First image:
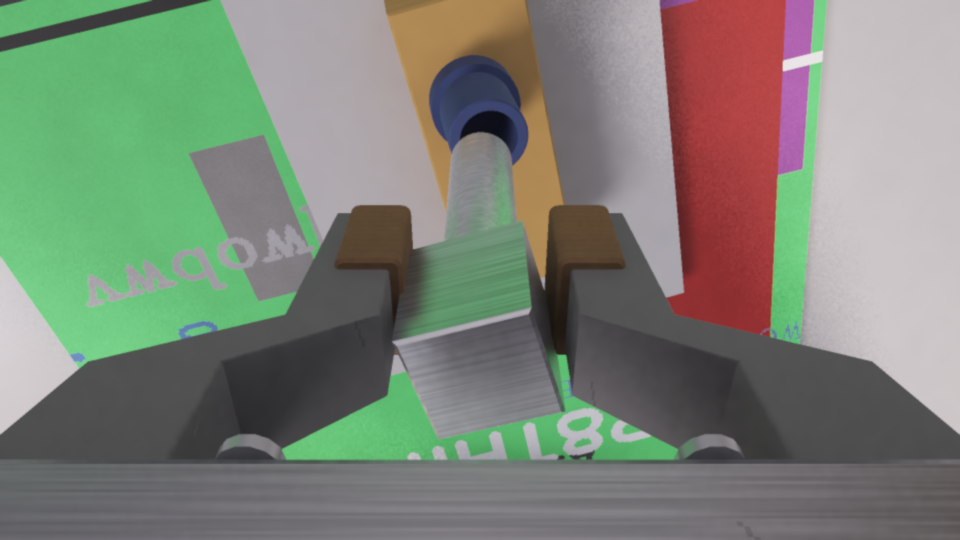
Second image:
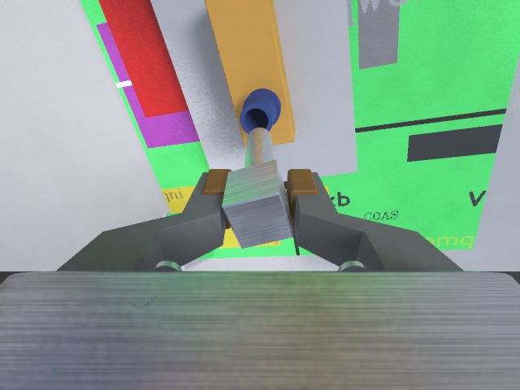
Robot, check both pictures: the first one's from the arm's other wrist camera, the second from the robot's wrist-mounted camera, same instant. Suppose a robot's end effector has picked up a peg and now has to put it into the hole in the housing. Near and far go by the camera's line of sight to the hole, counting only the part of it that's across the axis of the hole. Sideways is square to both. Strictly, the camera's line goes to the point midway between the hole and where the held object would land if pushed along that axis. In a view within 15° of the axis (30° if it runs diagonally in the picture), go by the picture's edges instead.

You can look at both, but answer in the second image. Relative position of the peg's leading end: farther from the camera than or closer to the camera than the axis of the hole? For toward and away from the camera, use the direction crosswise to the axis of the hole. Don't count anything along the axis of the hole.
farther

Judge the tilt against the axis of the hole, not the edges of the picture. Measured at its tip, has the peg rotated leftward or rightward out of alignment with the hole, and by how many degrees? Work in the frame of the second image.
Leftward, 8°

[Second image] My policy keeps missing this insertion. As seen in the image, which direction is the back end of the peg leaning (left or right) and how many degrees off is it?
Right, 8 degrees

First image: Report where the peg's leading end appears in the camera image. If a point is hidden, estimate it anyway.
(481, 161)

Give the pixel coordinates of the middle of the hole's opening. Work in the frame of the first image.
(489, 138)

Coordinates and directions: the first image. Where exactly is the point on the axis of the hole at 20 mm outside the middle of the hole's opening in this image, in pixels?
(505, 177)

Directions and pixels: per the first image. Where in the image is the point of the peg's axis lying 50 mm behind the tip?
(481, 308)

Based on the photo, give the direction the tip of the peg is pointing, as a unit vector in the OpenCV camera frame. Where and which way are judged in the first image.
[0.00, -0.54, 0.84]

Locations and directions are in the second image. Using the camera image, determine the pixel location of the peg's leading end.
(259, 139)

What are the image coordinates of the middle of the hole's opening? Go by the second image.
(256, 120)

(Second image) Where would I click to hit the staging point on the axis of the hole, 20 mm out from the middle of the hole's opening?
(249, 133)

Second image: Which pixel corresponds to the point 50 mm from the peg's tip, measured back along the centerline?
(259, 195)

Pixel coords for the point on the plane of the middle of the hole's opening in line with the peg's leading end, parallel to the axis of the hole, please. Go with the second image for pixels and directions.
(264, 127)

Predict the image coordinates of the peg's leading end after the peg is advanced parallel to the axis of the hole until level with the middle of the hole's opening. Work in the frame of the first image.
(468, 126)

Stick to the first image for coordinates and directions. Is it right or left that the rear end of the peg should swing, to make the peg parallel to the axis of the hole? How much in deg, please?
right, 8°

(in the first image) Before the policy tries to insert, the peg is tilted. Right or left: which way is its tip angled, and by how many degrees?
Right, 8 degrees

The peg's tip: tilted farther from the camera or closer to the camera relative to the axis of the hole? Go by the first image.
farther

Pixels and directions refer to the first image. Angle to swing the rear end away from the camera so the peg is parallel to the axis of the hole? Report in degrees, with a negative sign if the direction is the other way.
3
